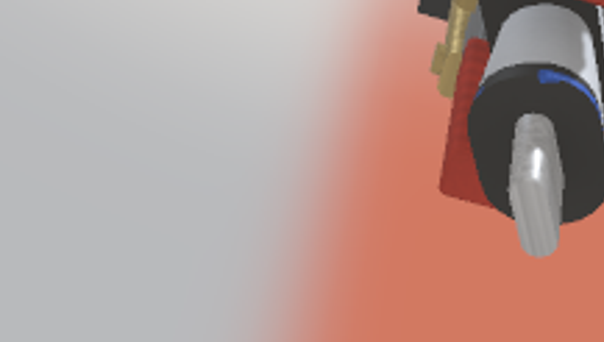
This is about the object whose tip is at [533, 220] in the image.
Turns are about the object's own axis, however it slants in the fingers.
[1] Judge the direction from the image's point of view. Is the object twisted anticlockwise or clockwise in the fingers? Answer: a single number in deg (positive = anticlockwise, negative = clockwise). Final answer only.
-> 26
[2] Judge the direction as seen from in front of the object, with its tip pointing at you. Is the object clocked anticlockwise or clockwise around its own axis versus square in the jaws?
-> Anticlockwise
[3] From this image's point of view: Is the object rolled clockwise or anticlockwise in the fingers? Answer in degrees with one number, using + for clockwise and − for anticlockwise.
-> -26
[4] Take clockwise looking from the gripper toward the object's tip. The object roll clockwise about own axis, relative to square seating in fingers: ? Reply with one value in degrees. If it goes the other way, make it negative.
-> 26
